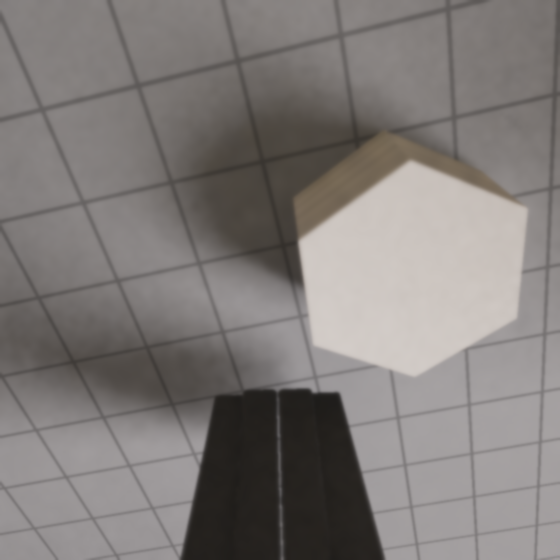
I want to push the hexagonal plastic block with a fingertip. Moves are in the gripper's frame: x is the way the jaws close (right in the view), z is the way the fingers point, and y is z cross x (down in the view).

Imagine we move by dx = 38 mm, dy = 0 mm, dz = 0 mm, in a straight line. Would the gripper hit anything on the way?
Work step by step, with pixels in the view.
Path of the gripper's tip: (278, 432) to (475, 426)
Height above the table: 9 mm to 9 mm
Nothing is in the way.
Answer: No.

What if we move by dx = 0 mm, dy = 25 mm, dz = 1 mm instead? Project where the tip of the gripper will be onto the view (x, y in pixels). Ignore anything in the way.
(280, 509)

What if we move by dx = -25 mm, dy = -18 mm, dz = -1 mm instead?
(128, 363)

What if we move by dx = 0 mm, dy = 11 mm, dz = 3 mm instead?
(279, 458)

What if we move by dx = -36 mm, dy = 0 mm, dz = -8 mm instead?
(72, 473)

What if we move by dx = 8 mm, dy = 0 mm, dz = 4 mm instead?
(316, 414)
